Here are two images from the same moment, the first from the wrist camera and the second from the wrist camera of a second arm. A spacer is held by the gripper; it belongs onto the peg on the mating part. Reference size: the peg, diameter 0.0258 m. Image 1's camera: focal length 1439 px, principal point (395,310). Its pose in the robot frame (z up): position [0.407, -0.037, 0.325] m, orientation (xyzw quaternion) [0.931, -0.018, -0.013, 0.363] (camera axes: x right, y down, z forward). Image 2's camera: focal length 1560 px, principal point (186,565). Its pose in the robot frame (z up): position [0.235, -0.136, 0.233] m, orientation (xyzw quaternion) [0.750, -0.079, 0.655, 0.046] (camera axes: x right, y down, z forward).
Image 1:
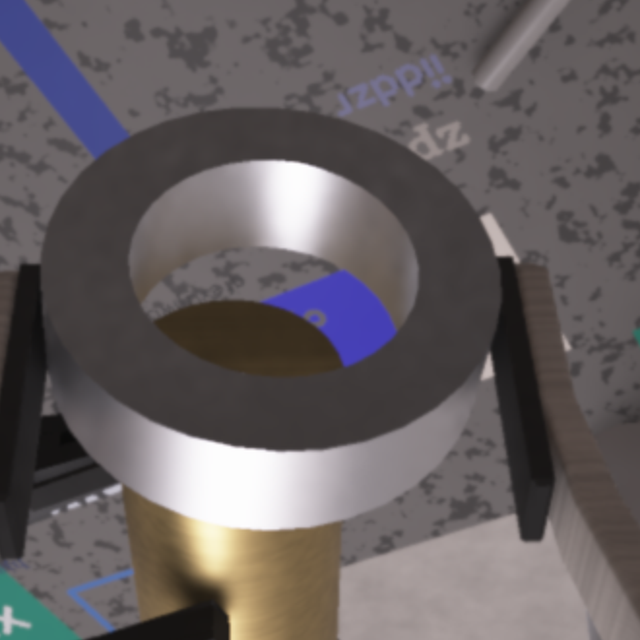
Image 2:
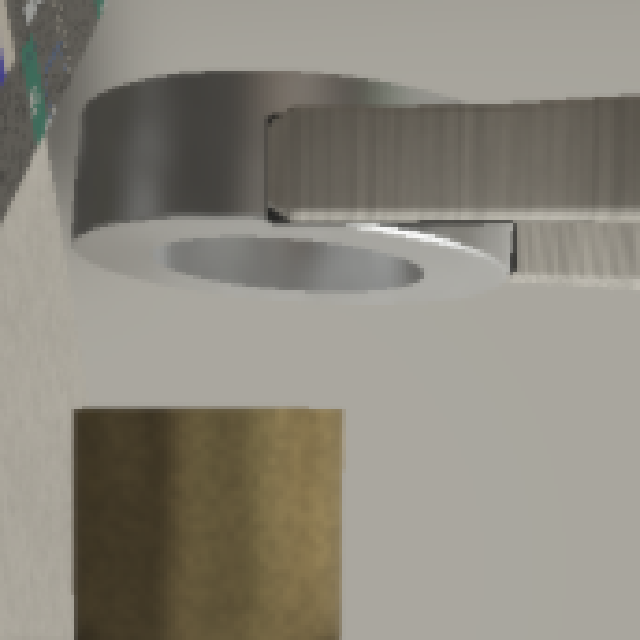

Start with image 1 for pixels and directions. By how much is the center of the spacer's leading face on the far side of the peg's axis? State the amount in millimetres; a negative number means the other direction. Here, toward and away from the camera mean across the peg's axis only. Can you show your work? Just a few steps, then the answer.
Image 1: leading end at (266,346), peg at (228,383)
Image 2: leading end at (287,266), peg at (208,409)
Let g be the gap along the axis, d the offset away from image 1's camera, and s the offset to the right in image 1
s ≈ 4.1 mm
In image 1 it looks 3.5 mm out along the axis: 0.66 g + 0.75 d - 0.01 s = 3.5
In image 2 it looks 13.8 mm out along the axis: 1.0 g - 0.01 s = 13.8
Solving: g = 13.8 mm, d = -7.5 mm
Final answer: -7.5
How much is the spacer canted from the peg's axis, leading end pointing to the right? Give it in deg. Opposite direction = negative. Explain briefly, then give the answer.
Leading end at (266,346)
10 mm back along its center line: (274,279)
If it were straight, that would be at (265,273)
The difference has a component of 8.6 px to the right
At about 10.74 px/mm, that's 8.6 / 10.74 = 0.8 mm
Its back end leans asin(0.8 / 10) = 5° that way, so its leading end points to the left
Final answer: -5
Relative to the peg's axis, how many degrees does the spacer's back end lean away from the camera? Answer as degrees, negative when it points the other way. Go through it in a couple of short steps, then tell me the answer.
If it were straight, the spacer would be seen about 43° from end-on
It's seen about 39° from end-on
Its back end leans 43 - 39 = 4° nearer to the camera, so its leading end points further from the camera
Final answer: -4
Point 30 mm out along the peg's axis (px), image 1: (217,171)
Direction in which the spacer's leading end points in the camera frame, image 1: [-0.14, 0.64, 0.76]
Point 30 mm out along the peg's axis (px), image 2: (209,87)
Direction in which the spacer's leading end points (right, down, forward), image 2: [-0.08, 1.00, 0.01]
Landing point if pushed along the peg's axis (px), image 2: (286,409)
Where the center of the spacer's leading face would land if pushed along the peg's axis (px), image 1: (268,435)
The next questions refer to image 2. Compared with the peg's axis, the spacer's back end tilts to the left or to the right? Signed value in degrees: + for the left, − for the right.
-5
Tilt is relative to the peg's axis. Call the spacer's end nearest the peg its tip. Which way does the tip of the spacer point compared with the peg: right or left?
Left
